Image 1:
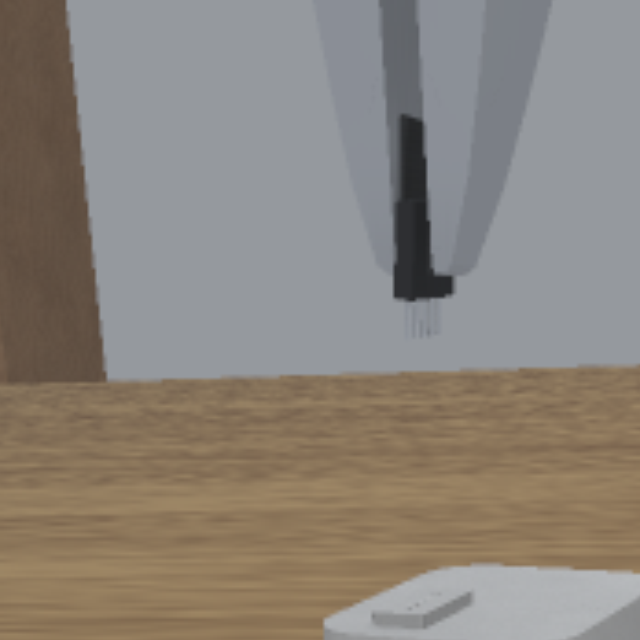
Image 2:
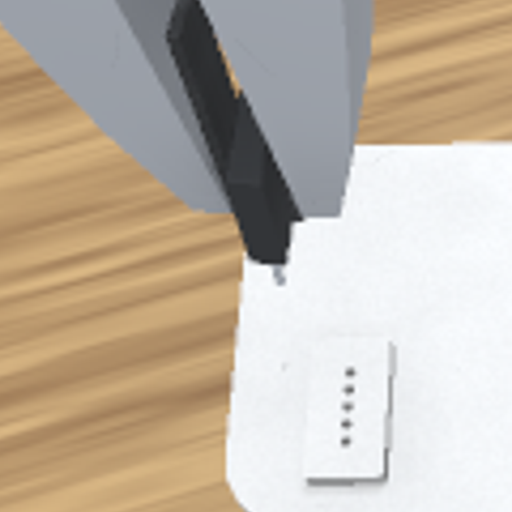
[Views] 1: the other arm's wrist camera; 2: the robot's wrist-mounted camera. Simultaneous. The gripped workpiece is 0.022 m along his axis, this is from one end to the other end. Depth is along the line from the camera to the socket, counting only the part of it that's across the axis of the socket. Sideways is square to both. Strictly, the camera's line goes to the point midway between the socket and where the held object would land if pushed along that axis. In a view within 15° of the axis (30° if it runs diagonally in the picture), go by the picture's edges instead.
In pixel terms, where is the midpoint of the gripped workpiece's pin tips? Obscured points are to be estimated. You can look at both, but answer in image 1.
(422, 337)
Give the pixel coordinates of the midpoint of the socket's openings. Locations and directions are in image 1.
(423, 600)
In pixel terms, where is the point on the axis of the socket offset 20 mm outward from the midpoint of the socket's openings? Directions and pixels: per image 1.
(417, 489)
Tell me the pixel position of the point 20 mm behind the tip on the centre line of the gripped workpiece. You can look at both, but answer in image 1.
(426, 214)
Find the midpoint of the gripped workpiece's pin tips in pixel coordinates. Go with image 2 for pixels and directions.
(288, 240)
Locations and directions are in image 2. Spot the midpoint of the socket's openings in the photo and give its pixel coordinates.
(347, 406)
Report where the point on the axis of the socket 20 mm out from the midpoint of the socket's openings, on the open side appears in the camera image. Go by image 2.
(312, 337)
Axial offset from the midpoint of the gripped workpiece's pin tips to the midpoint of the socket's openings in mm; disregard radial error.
46 mm
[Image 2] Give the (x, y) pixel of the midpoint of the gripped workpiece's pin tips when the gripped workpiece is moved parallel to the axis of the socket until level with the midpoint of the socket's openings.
(375, 419)
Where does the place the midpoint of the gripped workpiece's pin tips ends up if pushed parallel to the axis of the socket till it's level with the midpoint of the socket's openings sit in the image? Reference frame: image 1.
(436, 604)
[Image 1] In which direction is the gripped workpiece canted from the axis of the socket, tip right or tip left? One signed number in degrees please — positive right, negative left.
-5
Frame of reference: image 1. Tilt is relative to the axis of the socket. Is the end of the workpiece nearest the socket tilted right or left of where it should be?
left
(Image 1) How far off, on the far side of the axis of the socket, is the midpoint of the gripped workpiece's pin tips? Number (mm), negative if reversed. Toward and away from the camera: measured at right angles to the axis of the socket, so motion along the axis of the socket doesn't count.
-4
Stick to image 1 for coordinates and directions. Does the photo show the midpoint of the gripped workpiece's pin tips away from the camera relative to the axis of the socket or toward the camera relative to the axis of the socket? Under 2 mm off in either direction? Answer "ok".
toward
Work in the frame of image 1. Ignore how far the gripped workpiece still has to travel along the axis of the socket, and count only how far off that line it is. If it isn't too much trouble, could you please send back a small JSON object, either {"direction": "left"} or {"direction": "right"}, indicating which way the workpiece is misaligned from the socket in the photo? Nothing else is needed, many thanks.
{"direction": "right"}
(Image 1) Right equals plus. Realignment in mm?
-2 mm
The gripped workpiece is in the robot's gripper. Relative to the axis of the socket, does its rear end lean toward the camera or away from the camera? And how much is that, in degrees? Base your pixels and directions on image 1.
toward, 2 degrees
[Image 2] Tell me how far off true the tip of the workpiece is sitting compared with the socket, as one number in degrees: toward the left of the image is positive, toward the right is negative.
5°
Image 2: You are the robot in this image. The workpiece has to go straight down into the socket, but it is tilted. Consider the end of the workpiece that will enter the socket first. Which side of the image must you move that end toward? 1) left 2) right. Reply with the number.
2
